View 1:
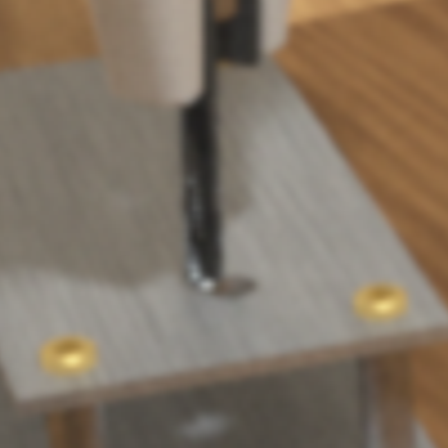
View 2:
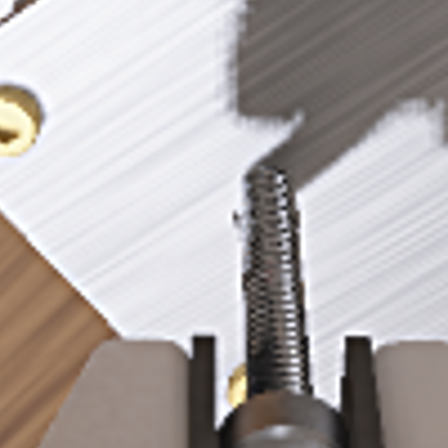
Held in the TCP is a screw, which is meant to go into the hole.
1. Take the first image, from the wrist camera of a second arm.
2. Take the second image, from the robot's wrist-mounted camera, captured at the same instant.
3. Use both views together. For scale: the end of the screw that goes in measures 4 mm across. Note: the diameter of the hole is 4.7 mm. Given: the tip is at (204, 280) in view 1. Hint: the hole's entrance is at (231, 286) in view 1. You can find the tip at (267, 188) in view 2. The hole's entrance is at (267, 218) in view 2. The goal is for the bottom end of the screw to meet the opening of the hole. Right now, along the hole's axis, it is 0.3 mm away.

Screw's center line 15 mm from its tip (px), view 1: (198, 127)
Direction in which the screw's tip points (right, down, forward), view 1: [-0.04, 0.94, 0.35]
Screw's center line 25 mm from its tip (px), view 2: (281, 427)
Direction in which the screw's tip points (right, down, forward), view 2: [0.00, -0.42, 0.91]
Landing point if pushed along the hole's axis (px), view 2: (267, 185)
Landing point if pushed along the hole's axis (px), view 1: (204, 283)
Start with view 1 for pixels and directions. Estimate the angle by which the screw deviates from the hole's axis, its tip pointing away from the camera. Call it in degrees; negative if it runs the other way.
-5
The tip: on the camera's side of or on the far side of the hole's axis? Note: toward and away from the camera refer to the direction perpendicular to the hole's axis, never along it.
Far side
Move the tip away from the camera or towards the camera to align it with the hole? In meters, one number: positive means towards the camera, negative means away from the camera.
0.001
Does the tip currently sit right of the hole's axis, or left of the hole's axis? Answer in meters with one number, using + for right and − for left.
-0.002
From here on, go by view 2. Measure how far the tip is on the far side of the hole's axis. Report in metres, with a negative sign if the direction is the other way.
-0.003
